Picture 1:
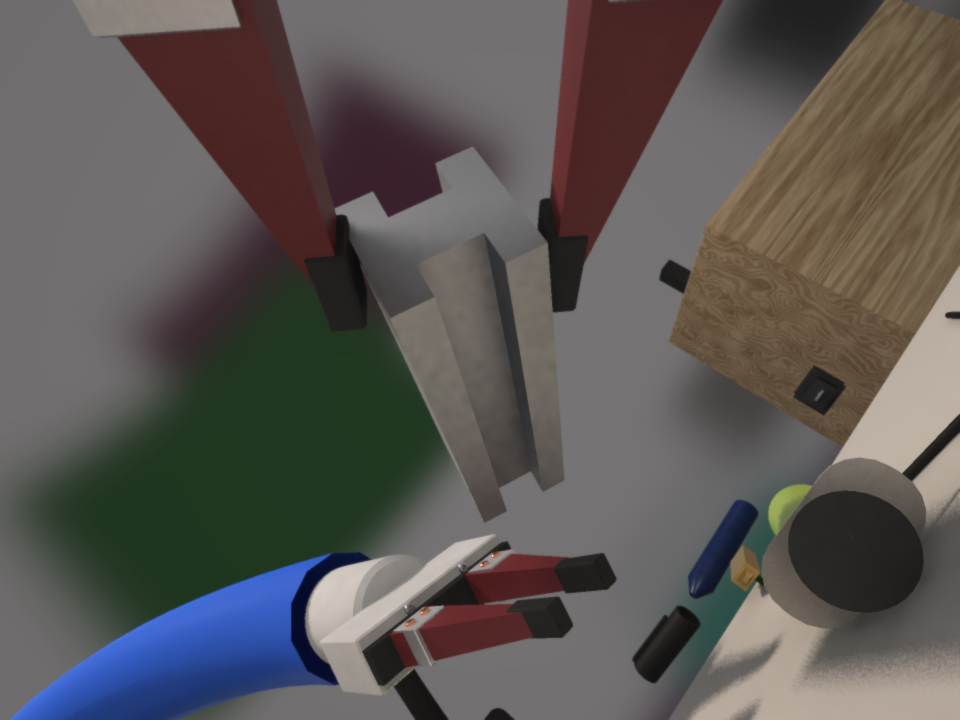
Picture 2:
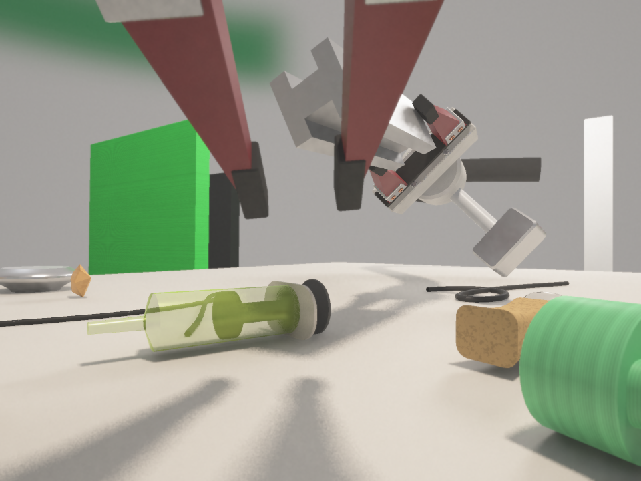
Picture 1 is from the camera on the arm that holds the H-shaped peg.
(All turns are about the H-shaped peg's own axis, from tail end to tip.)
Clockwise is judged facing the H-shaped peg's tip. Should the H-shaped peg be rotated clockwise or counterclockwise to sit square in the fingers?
counterclockwise

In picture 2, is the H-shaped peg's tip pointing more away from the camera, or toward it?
toward
